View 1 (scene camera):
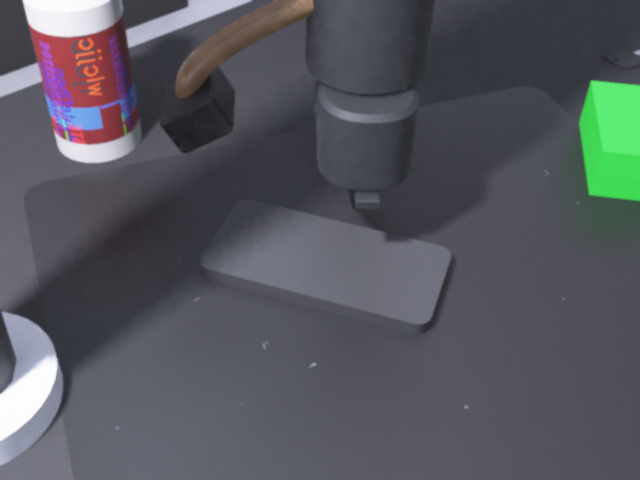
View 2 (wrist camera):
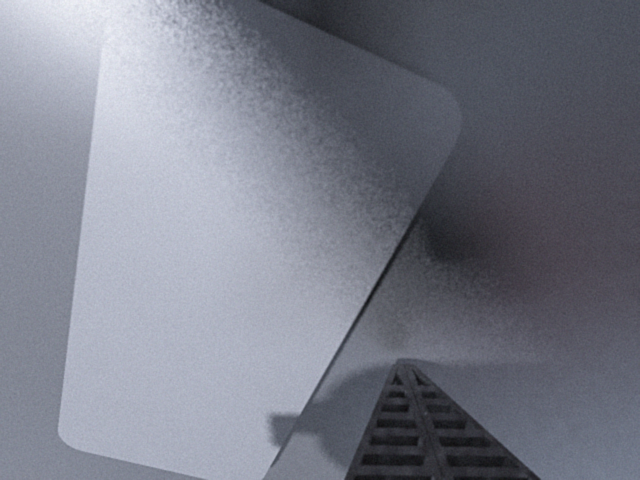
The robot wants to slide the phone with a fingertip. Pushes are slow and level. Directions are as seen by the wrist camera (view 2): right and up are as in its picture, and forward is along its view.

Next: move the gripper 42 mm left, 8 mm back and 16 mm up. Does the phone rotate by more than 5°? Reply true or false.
false

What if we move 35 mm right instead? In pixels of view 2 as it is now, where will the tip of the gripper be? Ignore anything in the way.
(523, 369)

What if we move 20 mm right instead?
(471, 369)
